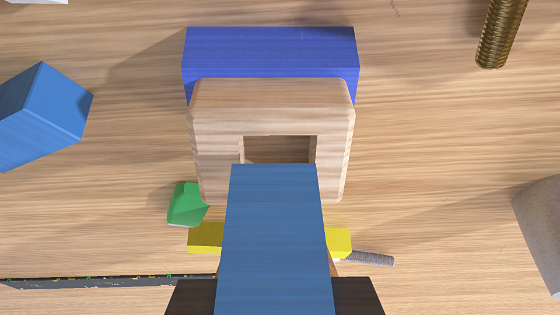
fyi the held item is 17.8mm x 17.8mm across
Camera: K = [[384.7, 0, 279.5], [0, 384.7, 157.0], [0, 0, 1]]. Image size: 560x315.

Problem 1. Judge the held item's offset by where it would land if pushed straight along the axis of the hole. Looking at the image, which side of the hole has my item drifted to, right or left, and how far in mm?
Left, 0.9 mm
